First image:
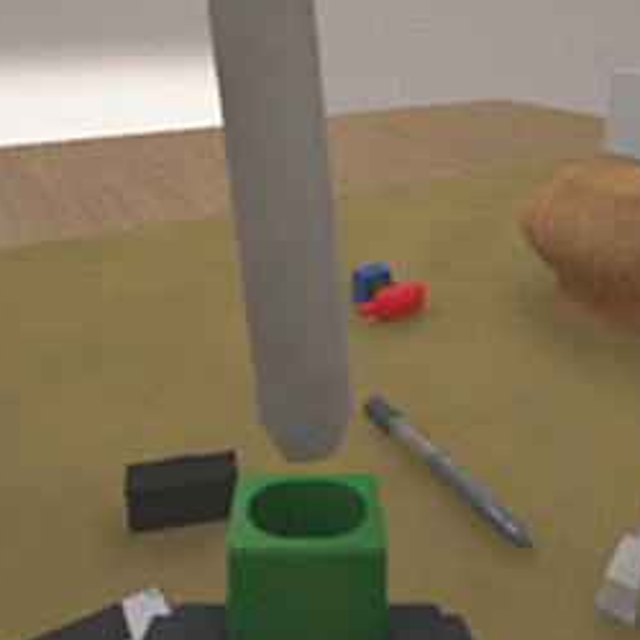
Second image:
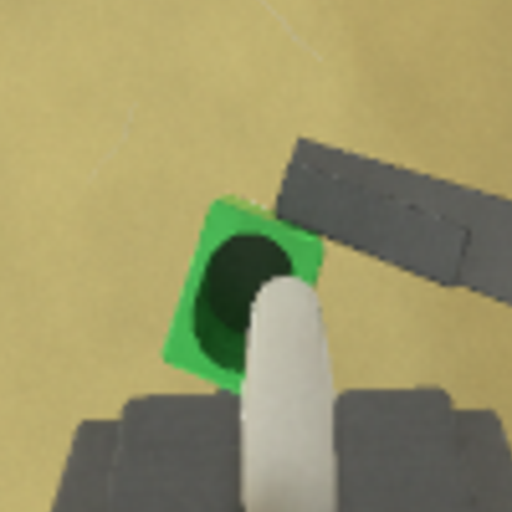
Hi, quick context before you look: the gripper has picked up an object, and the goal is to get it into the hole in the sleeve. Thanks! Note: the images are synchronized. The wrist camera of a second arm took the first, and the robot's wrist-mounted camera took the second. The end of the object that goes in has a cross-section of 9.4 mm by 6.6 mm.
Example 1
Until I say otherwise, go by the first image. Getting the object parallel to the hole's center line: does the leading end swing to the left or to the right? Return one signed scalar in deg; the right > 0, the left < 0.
-6
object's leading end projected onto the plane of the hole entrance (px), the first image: (310, 533)
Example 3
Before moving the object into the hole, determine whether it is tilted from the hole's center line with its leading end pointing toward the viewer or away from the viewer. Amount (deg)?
away, 2°
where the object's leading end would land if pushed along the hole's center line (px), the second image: (283, 313)
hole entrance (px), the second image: (244, 301)
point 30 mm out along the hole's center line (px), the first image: (307, 228)
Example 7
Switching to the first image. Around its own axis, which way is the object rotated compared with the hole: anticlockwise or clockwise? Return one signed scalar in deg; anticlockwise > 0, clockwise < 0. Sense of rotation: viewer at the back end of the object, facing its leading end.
9
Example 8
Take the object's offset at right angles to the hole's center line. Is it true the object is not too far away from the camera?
Yes
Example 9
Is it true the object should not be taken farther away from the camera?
No
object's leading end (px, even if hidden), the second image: (284, 322)
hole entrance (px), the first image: (307, 507)
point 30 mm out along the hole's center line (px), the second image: (238, 334)
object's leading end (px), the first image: (310, 450)
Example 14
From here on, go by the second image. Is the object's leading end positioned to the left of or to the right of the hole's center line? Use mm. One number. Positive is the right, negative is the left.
4
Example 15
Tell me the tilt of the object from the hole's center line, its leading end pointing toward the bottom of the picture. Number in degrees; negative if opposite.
-6
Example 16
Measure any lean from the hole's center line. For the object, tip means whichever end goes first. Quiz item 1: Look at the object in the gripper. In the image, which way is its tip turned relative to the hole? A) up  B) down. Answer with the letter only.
A
